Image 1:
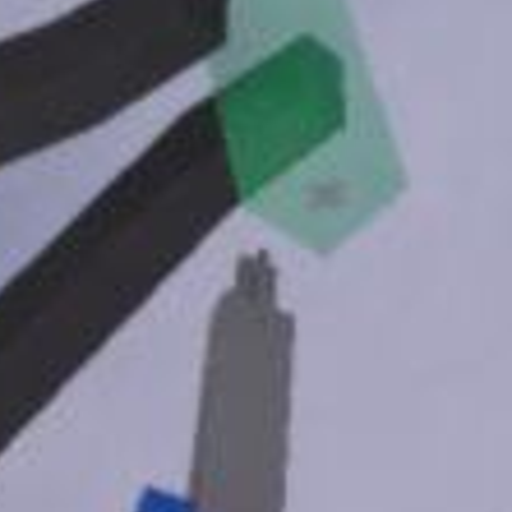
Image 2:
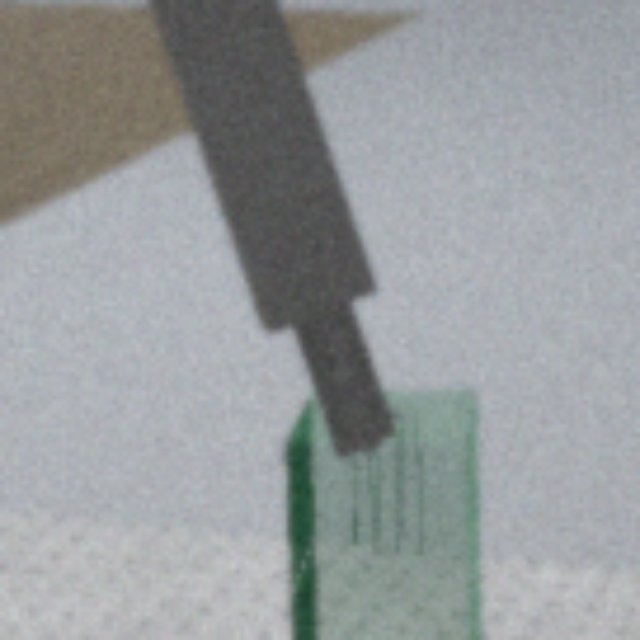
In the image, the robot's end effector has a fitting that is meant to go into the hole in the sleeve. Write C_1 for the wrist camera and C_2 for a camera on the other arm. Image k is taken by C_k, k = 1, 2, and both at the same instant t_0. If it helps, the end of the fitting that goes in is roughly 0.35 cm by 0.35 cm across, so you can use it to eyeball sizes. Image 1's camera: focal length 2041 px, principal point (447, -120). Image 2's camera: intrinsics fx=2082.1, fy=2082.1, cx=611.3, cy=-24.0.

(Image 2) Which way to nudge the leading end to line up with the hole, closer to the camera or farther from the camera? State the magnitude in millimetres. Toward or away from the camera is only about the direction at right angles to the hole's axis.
8.6 mm farther
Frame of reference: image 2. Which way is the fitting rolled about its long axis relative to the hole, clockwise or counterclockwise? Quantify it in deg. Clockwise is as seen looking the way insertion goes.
Can't tell exactly from this view: somewhere between 3 deg clockwise and 27 deg counterclockwise. I'd look again from closer, or from another side.
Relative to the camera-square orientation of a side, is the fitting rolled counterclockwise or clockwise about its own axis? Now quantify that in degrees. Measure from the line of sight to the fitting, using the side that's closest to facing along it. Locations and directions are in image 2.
Can't tell exactly from this view: somewhere between 6 deg clockwise and 30 deg counterclockwise. I'd look again from closer, or from another side.
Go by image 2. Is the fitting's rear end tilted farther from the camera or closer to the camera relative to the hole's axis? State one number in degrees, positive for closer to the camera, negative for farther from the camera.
-2
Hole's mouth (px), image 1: (326, 196)
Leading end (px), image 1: (257, 264)
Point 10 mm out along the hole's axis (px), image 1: (349, 275)
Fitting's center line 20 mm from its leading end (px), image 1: (245, 397)
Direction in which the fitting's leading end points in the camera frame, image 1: [-0.04, -0.34, 0.94]
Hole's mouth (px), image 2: (385, 415)
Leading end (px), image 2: (367, 444)
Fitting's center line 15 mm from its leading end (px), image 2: (281, 198)
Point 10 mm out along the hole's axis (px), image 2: (380, 254)
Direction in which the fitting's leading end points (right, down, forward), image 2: [0.31, 0.95, 0.08]
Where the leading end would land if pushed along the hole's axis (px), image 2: (367, 461)
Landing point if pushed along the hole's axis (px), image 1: (255, 257)
